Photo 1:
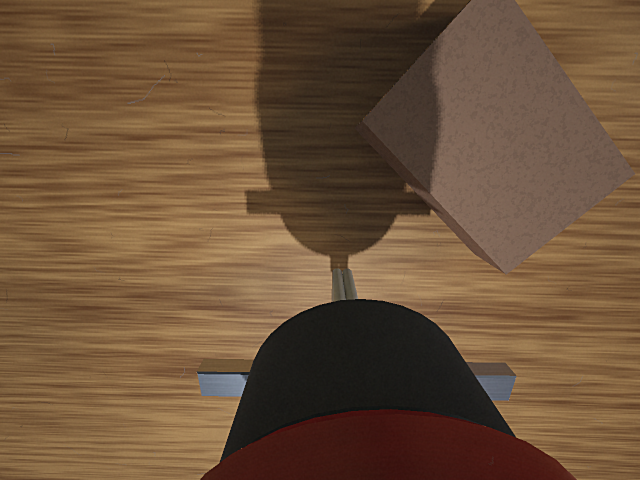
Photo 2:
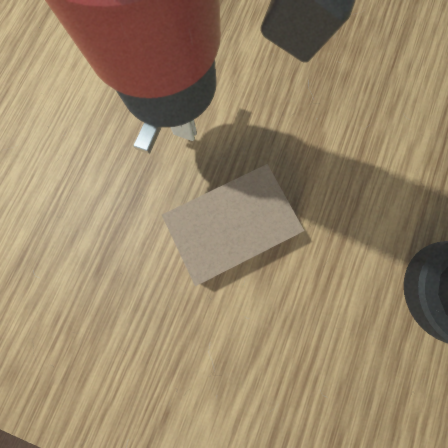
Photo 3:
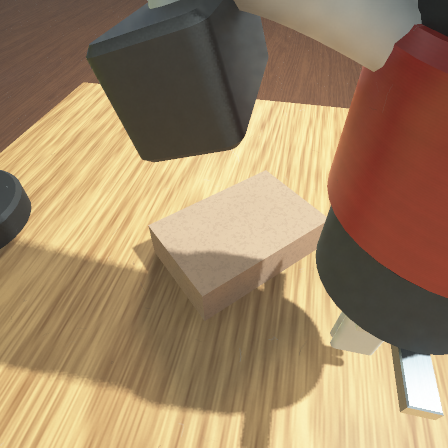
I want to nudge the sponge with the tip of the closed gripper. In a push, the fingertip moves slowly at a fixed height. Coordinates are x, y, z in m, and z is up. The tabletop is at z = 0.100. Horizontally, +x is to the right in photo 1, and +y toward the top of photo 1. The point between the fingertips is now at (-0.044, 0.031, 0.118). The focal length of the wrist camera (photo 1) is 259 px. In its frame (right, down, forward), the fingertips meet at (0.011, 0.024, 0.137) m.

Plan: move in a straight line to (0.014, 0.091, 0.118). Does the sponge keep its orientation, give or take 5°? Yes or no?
Yes

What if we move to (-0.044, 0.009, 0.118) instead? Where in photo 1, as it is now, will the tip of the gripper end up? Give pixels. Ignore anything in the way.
(340, 321)
